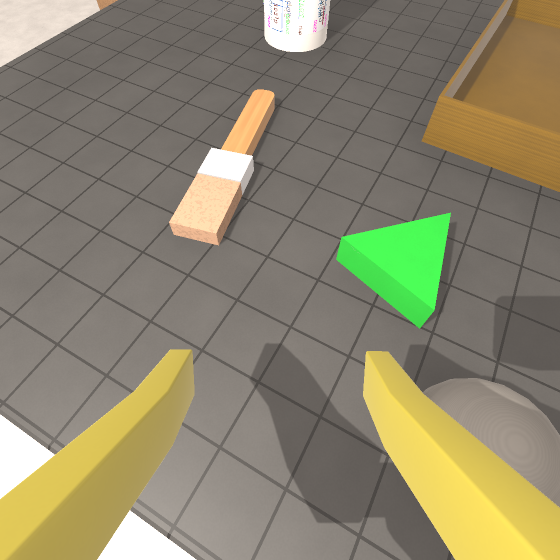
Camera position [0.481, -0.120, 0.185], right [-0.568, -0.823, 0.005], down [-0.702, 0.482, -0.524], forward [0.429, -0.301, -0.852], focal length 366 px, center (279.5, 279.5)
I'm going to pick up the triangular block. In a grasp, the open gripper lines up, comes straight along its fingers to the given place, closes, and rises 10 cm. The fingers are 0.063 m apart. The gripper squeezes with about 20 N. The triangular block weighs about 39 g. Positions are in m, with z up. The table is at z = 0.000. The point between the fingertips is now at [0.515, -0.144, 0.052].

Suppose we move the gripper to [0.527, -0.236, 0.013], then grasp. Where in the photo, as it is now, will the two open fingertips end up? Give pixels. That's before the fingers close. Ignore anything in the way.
[347, 283] and [462, 284]

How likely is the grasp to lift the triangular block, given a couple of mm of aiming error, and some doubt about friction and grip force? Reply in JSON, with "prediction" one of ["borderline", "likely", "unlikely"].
{"prediction": "borderline"}
